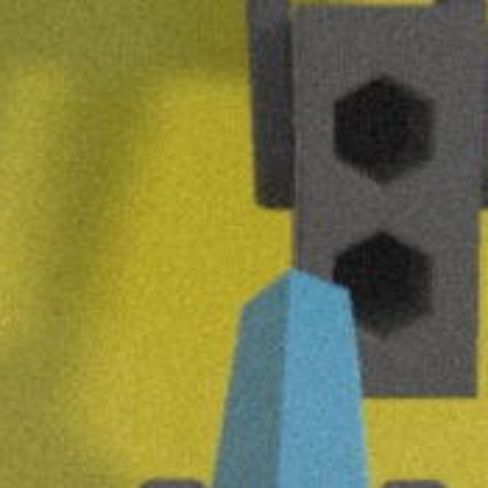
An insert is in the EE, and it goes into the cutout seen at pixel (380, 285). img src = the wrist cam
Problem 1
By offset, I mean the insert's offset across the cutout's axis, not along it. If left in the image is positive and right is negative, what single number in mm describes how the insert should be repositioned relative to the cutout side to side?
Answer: -13 mm
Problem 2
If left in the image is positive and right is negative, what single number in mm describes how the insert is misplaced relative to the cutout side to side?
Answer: +13 mm
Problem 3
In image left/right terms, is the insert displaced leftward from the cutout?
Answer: Yes
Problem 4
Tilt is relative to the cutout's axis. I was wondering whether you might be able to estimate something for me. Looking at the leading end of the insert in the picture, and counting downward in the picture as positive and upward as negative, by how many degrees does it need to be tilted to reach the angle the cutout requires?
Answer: +5.1°
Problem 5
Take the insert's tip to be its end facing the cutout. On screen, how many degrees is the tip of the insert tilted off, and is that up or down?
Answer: 5.1°, up
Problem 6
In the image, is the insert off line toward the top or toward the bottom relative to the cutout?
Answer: Toward the bottom
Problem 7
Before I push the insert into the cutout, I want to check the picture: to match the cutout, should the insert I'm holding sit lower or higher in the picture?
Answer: higher
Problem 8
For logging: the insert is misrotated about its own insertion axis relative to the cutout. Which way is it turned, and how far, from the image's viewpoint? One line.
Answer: counterclockwise 8.9 degrees
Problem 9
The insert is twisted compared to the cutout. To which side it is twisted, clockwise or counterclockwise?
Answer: Counterclockwise
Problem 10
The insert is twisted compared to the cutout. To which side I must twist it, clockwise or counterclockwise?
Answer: Clockwise
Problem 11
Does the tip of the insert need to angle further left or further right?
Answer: Further left
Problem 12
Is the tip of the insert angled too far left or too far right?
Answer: Too far right
